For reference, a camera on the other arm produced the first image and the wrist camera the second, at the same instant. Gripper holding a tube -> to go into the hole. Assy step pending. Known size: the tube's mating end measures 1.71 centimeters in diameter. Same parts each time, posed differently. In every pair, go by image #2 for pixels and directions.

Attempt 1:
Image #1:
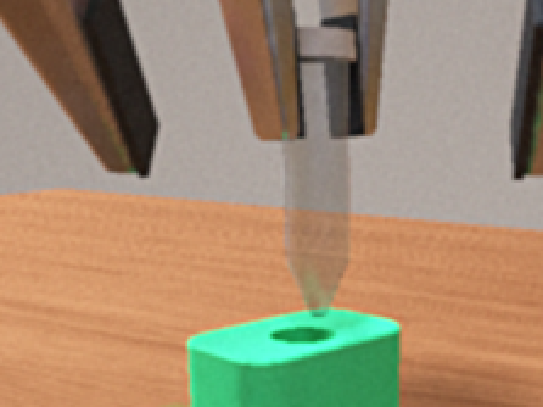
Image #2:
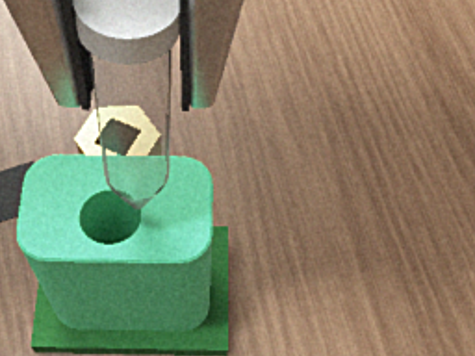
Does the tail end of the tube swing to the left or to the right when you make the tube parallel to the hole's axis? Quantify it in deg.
3° left

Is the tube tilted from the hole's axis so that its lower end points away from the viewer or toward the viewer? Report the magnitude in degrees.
2° toward

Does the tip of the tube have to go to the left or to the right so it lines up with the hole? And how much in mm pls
8.6 mm left
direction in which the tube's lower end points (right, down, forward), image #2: [-0.05, 0.47, 0.88]
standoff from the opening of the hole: 3.5 mm

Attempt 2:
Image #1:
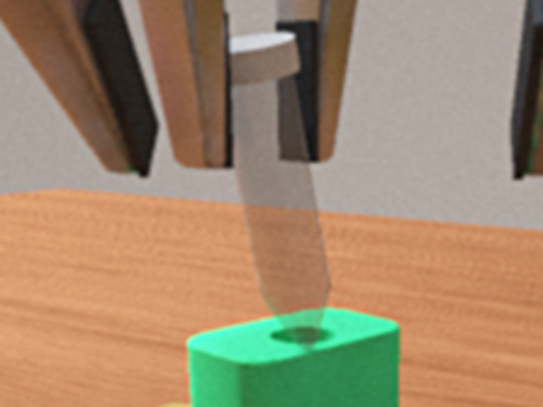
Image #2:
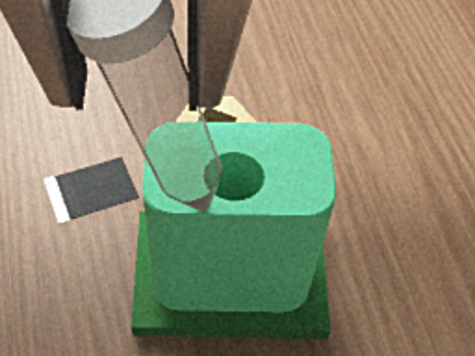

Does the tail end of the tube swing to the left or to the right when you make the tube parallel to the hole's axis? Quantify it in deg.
14° right

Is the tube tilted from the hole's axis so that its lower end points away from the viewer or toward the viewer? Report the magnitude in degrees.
2° away

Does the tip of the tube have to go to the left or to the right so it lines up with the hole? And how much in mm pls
8.3 mm right
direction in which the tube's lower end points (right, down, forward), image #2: [0.24, 0.49, 0.84]
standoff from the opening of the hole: 0.9 mm
